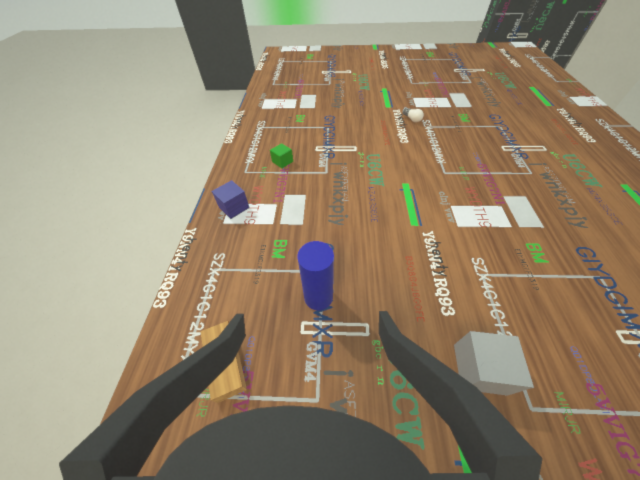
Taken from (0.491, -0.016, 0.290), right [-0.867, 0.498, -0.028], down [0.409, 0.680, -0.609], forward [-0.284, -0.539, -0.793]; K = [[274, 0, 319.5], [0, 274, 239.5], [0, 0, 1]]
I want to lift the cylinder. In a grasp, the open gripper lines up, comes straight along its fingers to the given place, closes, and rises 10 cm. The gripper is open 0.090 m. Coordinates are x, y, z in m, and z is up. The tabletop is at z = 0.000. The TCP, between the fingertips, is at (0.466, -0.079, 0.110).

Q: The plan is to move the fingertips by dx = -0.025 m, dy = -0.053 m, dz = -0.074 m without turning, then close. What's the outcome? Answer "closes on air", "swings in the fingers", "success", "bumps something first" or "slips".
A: slips
